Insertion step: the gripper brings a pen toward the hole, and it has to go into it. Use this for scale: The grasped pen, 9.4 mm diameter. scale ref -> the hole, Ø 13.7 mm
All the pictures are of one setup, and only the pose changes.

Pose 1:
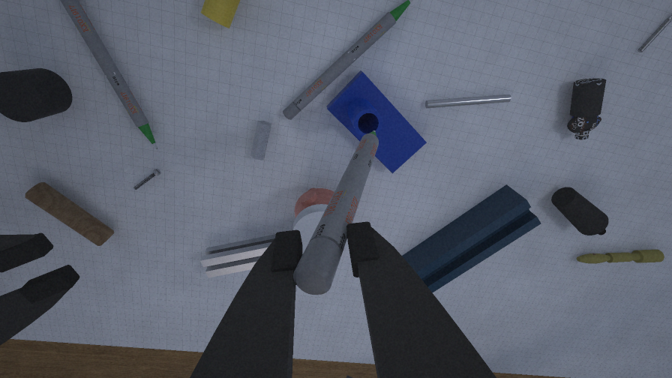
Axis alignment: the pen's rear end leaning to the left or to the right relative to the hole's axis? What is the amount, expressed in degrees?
Left, 16 deg
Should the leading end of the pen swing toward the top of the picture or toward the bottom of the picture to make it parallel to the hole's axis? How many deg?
Down, 2 deg
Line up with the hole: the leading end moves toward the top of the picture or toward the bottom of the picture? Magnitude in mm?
Down, 1.9 mm
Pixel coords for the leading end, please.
(374, 131)
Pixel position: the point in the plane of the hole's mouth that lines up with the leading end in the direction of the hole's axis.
(367, 120)

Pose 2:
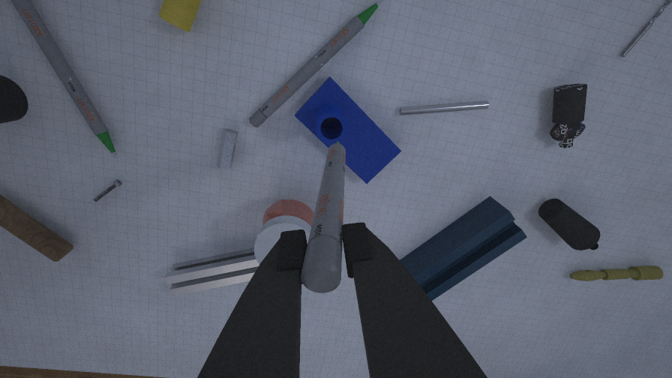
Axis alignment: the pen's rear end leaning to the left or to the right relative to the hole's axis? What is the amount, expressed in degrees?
Left, 5 deg
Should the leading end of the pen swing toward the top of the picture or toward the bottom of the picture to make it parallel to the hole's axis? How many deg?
Down, 1 deg
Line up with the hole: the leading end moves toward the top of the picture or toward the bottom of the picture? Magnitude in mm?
Up, 6.2 mm
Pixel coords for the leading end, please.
(338, 142)
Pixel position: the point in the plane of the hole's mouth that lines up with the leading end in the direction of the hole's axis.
(336, 138)

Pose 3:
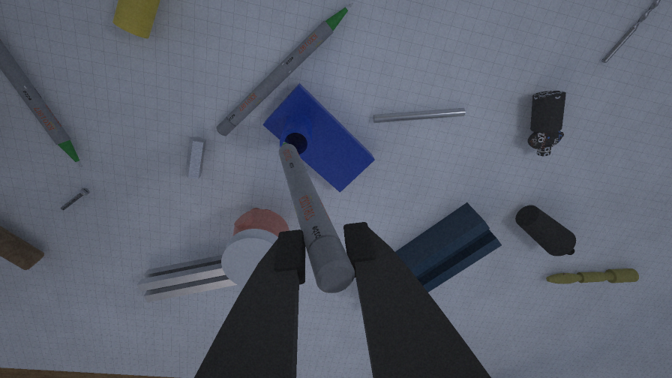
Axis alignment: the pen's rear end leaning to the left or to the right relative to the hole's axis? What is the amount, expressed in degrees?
Right, 9 deg
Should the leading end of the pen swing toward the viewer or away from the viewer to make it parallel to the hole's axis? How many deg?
Toward, 4 deg
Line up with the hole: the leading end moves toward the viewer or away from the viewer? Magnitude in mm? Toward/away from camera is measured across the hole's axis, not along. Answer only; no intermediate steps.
Away, 0.2 mm
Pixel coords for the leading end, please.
(284, 142)
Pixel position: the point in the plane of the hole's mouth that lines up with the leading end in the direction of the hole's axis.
(284, 140)

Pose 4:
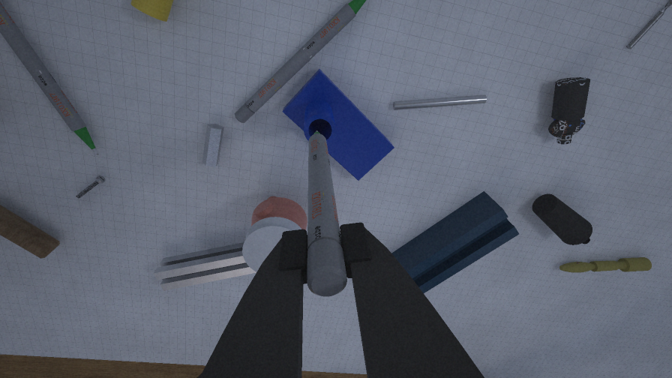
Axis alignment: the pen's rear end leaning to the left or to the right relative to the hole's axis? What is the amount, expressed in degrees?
0 deg
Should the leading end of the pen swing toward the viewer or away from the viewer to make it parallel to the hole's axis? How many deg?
0 deg
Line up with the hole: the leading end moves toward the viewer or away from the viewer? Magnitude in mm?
Toward, 0.1 mm
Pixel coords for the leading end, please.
(316, 131)
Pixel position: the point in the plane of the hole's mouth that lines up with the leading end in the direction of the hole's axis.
(316, 130)

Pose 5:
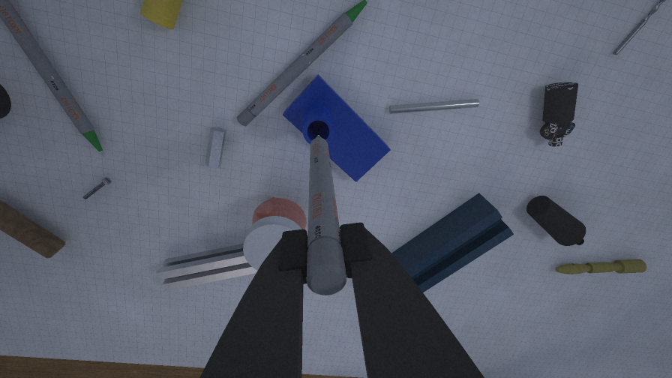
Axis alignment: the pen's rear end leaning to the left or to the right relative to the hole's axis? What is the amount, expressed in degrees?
0 deg
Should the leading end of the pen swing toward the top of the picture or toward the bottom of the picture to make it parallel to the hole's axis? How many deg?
0 deg
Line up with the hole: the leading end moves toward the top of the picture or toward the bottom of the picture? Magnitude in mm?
0.0 mm
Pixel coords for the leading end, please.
(318, 135)
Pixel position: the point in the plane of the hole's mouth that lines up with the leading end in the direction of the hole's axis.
(318, 131)

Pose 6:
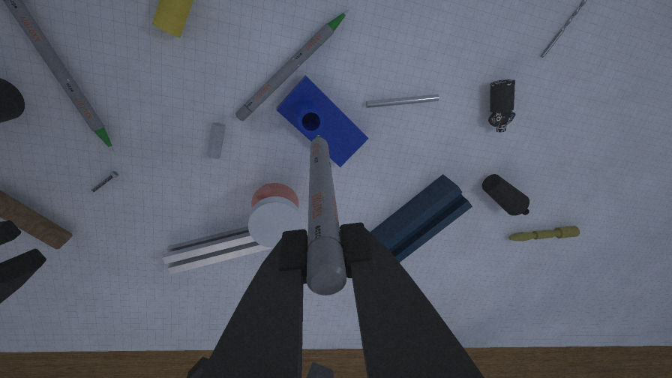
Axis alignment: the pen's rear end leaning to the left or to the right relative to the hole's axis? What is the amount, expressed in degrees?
Left, 6 deg
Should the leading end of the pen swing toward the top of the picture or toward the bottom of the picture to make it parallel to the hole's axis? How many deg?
Down, 1 deg
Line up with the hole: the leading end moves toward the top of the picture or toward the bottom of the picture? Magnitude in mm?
Down, 3.5 mm
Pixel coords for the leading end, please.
(318, 135)
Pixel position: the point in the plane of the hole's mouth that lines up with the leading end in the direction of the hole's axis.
(309, 117)

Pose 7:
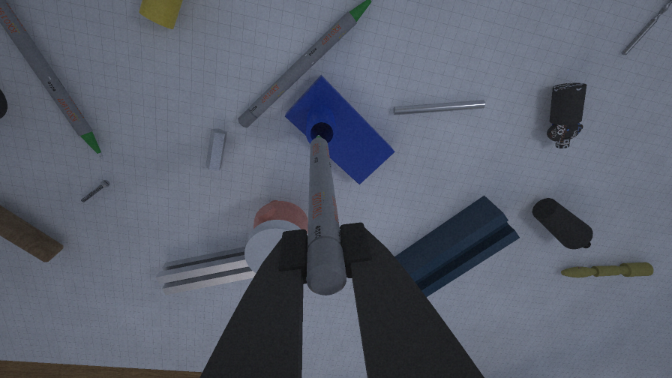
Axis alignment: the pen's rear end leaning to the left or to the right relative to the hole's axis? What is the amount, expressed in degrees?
0 deg
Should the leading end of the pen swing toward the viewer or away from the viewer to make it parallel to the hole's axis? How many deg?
0 deg
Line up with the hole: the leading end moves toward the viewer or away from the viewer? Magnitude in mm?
0.0 mm
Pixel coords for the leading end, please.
(318, 135)
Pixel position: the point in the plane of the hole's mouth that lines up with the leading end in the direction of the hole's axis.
(318, 134)

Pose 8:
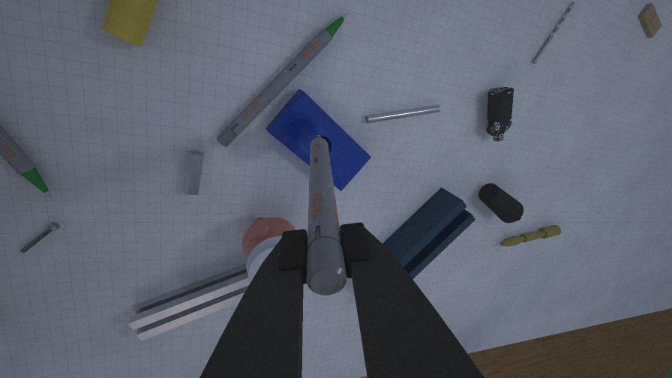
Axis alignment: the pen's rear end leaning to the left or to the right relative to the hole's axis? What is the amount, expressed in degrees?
Left, 17 deg
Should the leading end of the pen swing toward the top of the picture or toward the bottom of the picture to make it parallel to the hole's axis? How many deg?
Down, 1 deg
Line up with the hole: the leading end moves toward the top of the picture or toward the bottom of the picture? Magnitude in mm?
Down, 9.2 mm
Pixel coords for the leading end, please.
(318, 135)
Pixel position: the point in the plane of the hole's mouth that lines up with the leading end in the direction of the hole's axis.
(315, 133)
